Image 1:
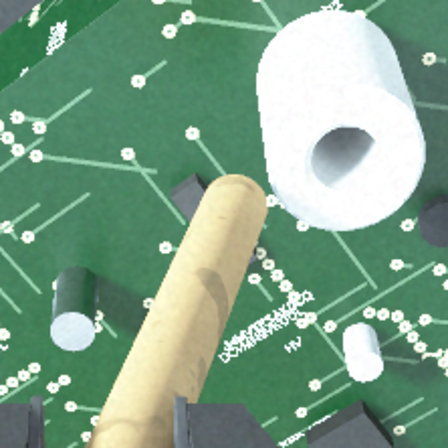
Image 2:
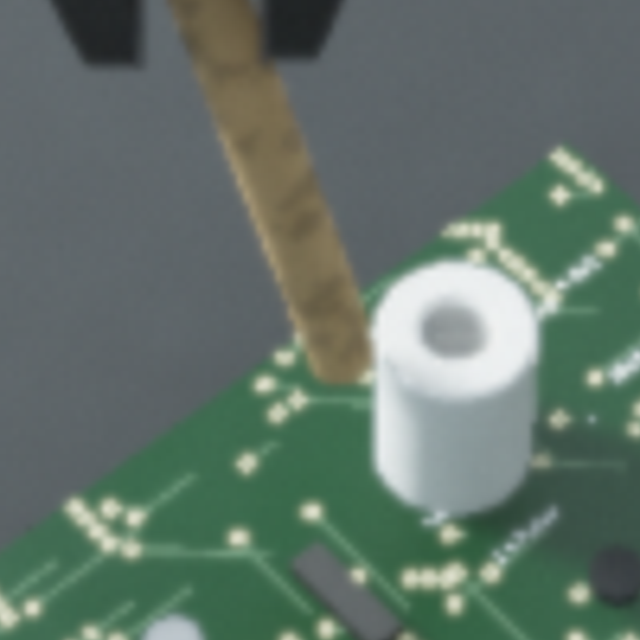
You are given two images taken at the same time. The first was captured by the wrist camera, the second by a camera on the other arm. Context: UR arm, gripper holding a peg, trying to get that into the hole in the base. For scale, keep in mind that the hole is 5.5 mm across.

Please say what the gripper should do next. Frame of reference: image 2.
Tilt the peg's tail end 12 degrees to the right and 2 degrees toward the viewer, pivoting on its tip. Move the peg 8.5 mm to the right and 3.6 mm away from the viewer. Then guide it straight in.

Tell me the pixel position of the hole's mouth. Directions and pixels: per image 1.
(346, 162)

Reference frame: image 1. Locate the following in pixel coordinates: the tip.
(235, 205)

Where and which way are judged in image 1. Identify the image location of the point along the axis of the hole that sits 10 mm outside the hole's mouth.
(359, 220)

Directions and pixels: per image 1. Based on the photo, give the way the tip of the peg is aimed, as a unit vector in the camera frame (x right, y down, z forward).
[0.23, -0.54, 0.81]

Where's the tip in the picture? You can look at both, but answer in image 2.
(345, 356)

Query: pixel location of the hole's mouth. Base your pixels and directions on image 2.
(456, 328)

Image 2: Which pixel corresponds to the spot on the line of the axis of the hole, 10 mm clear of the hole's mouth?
(458, 251)

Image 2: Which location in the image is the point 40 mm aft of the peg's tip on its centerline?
(211, 5)

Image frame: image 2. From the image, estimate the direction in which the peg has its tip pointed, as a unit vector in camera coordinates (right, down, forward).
[0.17, 0.68, 0.71]

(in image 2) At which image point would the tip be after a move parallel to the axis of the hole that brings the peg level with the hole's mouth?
(345, 368)

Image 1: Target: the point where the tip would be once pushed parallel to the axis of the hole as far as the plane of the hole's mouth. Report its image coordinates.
(234, 196)
